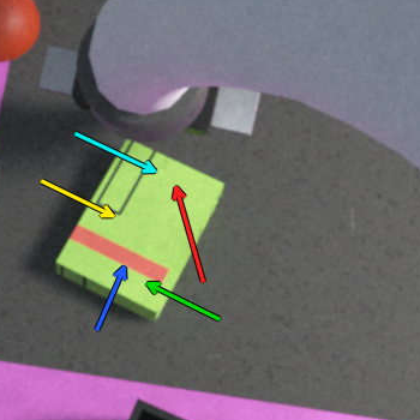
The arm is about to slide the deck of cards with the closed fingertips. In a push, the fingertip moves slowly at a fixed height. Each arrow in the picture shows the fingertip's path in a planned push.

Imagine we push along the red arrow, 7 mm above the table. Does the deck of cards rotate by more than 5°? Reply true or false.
true
